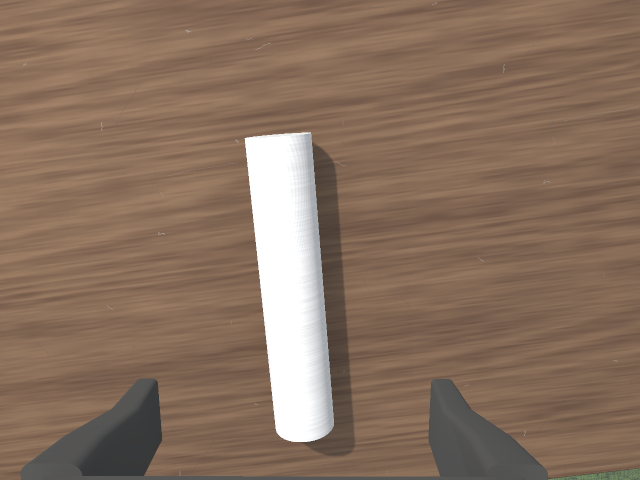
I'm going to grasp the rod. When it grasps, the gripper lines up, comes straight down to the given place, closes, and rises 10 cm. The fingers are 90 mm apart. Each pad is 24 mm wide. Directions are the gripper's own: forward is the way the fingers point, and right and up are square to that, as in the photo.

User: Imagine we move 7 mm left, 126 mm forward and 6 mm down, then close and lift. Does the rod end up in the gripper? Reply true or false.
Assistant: false

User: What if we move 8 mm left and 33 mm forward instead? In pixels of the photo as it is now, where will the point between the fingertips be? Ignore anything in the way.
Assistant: (278, 366)

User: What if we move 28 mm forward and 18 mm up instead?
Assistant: (297, 328)

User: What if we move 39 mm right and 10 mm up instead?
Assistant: (411, 383)

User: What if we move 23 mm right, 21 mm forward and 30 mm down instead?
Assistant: (357, 451)
